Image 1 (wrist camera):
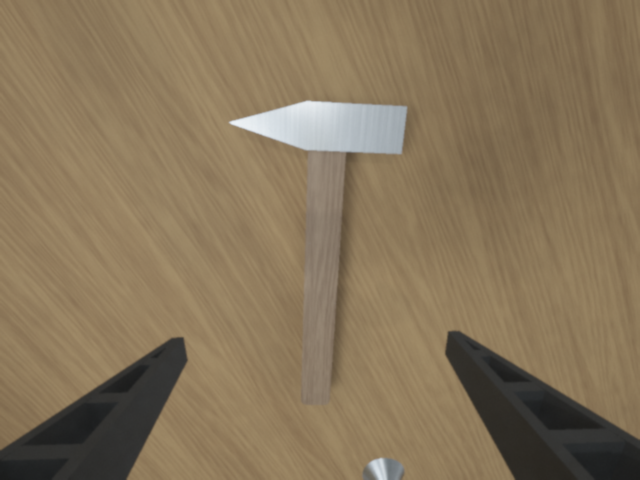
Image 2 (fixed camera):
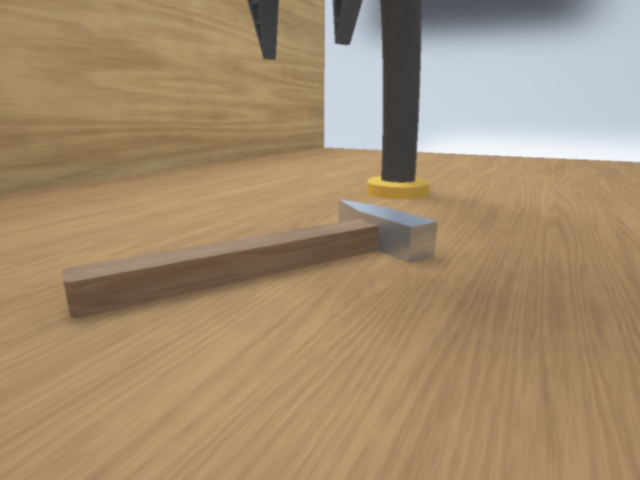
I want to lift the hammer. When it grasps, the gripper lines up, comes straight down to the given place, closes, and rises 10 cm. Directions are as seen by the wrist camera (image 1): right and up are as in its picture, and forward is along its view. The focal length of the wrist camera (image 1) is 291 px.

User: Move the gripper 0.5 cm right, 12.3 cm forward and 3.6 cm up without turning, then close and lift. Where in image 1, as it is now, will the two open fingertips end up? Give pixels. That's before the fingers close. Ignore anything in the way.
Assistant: (267, 240) and (382, 238)

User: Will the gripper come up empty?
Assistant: Yes.

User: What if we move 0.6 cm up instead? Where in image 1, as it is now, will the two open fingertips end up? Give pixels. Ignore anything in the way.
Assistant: (186, 330) and (446, 324)

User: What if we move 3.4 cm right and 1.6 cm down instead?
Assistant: (288, 397) and (547, 390)
